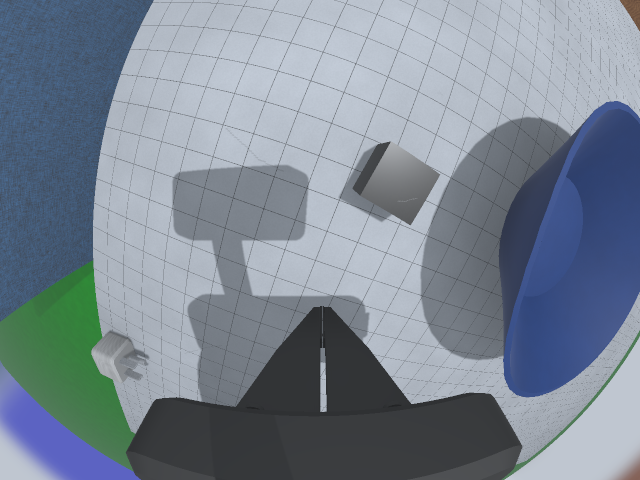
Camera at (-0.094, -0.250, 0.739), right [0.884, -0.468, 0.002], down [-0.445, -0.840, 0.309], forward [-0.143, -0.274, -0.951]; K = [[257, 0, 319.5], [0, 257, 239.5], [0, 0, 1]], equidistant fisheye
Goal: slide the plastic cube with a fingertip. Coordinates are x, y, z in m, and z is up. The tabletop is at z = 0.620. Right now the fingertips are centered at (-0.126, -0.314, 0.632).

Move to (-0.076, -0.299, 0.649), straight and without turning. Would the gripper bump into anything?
No.
